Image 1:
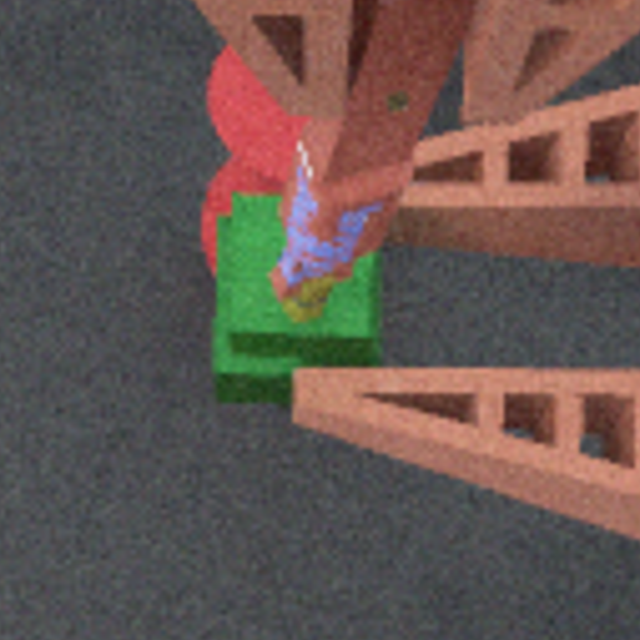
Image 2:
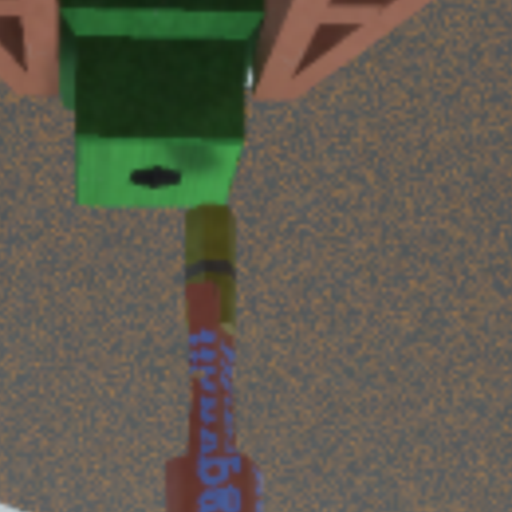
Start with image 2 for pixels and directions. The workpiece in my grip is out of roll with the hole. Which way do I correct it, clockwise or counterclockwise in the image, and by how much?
Clockwise, by 21.3°.

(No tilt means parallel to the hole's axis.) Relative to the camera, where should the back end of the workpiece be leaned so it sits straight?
Away from the camera

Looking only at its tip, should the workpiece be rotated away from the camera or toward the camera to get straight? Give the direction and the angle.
Toward the camera, 4.1°

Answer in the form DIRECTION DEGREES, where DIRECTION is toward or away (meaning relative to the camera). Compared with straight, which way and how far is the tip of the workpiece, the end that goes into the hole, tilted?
away 4.1

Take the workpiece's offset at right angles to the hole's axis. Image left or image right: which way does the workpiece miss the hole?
Image right

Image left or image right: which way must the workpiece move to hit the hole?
Image left

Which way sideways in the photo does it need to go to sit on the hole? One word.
left
